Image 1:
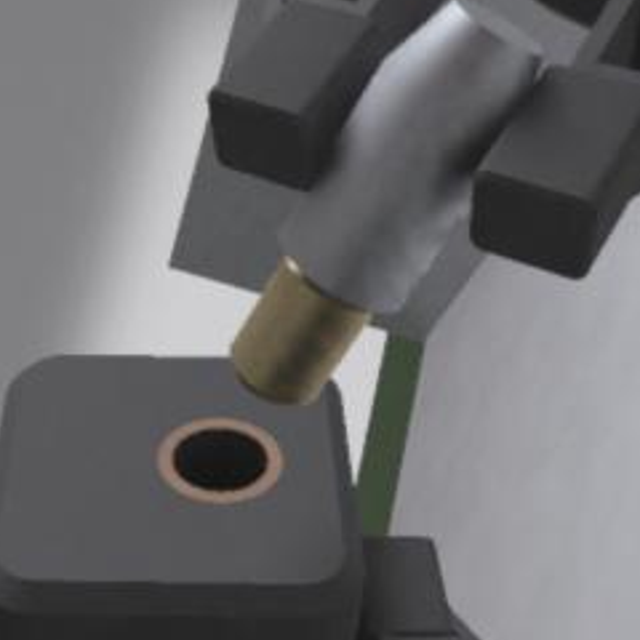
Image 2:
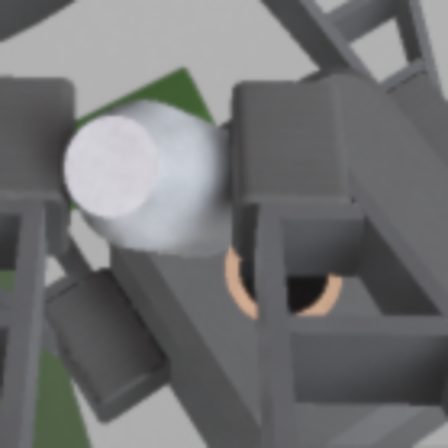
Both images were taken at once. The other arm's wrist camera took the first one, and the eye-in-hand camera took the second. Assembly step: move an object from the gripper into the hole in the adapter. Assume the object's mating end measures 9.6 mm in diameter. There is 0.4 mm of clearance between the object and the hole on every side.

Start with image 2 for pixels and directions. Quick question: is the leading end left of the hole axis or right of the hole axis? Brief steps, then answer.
Leading end at (237, 200), hole at (283, 270)
Gap along the axis ≈ 14.6 mm
Pushed straight in, it lands at (230, 252)
Its miss has a component of 55.5 px left
Scale that way ≈ 8.79 px/mm
Offset = 55.5 / 8.79 = 6.3 mm
Answer: left

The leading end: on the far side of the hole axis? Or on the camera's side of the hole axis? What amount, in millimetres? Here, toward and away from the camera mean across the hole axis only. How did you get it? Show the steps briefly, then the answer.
Image 2: leading end at (237, 200), hole at (283, 270)
Image 1: leading end at (265, 382), hole at (220, 459)
Let g be the gap along the axis, d the offset away from image 2's camera, and s the offset to the right in image 2
s ≈ -6.3 mm
In image 2 it looks 6.0 mm out along the axis: 0.37 g + 0.93 d + 0.04 s = 6.0
In image 1 it looks 7.6 mm out along the axis: 0.74 g - 0.5 d + 0.44 s = 7.6
Solving: g = 14.6 mm, d = 0.9 mm
Answer: 0.9 mm to the far side

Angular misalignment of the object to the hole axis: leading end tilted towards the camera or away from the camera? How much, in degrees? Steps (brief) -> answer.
Leading end at (237, 200)
30 mm back along its center line: (144, 175)
If it were straight, that would be at (255, 65)
The difference has a component of 111.8 px towards the camera
At about 10.07 px/mm, that's 111.8 / 10.07 = 11.1 mm
Its tail end leans asin(11.1 / 30) = 22° that way, so its leading end points away from the camera
Answer: 22° away

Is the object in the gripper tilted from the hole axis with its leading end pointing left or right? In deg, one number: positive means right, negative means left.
15
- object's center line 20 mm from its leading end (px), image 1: (376, 213)
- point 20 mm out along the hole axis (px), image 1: (225, 305)
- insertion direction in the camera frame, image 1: [0.00, 0.76, 0.65]
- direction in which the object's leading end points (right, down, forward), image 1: [-0.45, 0.73, 0.52]
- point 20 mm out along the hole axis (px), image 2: (298, 198)
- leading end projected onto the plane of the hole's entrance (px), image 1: (258, 492)

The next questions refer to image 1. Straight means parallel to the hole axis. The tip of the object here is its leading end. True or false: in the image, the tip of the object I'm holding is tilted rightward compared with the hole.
False

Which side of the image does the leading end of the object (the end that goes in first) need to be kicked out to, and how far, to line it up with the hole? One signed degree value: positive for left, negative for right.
-26°
